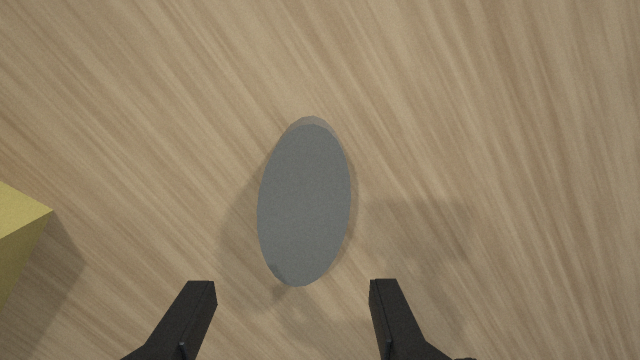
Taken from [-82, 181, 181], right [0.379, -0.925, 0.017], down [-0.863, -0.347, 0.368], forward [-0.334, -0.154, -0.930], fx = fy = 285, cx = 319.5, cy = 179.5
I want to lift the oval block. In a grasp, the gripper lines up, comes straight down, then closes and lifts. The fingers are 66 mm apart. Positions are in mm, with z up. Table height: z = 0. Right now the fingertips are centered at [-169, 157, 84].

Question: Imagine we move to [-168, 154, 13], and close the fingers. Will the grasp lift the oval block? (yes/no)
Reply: yes
